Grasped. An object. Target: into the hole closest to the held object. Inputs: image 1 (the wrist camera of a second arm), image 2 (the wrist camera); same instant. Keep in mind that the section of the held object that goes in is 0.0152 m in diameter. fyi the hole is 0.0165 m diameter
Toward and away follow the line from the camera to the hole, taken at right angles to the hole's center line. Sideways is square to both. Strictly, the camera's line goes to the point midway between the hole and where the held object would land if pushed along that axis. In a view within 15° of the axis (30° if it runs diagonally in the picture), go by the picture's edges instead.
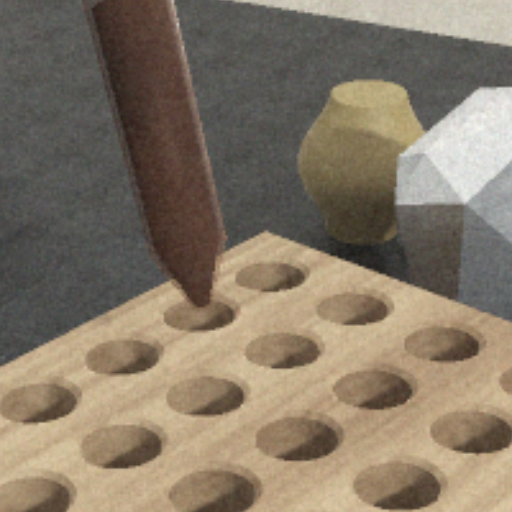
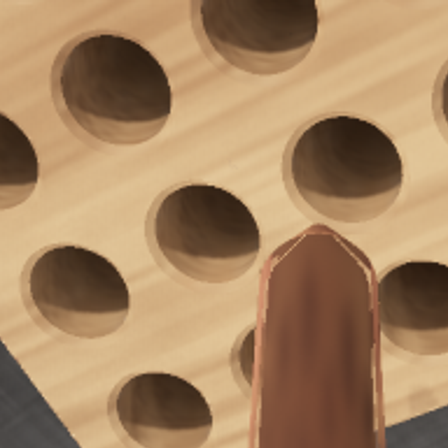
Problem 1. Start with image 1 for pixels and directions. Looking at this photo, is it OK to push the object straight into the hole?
Not yet. Tilt the object's tail end 11° right and 2° to the far side, pivoting on its tip. Then push it straight in.
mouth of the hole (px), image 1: [205, 391]
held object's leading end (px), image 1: [202, 306]
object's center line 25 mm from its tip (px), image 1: [174, 191]
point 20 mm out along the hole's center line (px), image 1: [202, 305]
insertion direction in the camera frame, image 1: [0.02, 0.77, 0.63]
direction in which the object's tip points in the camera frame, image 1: [0.21, 0.73, 0.65]
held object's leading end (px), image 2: [318, 236]
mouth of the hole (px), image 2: [345, 174]
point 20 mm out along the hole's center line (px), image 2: [318, 236]
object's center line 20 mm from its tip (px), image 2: [318, 312]
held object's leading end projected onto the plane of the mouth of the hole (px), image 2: [345, 174]
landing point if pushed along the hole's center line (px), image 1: [204, 391]
